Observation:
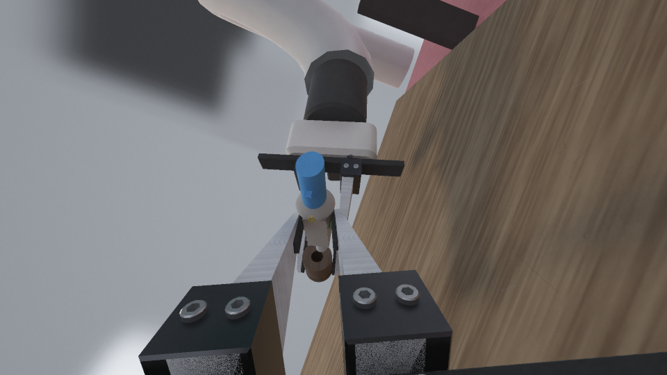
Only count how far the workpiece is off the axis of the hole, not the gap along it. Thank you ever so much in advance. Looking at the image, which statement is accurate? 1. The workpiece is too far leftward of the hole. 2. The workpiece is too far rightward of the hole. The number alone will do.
2
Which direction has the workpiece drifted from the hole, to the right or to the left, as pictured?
It has drifted to the right.
